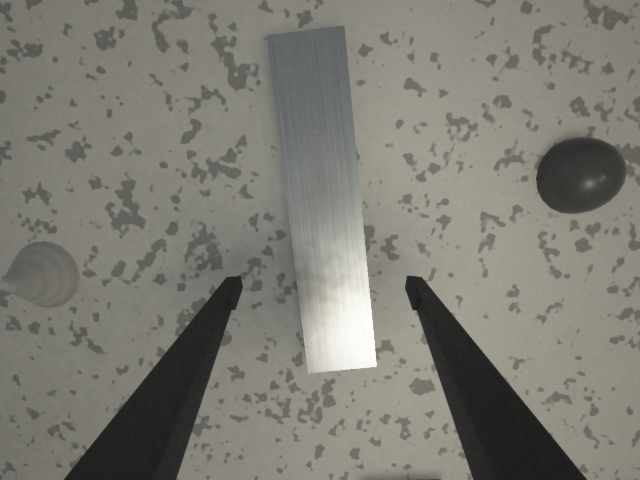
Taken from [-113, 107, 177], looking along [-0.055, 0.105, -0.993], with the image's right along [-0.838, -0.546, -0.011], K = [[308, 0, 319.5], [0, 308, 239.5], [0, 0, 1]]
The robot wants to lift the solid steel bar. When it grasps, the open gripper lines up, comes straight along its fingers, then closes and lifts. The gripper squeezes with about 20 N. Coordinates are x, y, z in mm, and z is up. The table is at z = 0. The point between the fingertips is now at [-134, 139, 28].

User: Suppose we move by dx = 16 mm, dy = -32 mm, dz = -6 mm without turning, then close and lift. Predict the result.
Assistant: The fingers miss it, and close on air.
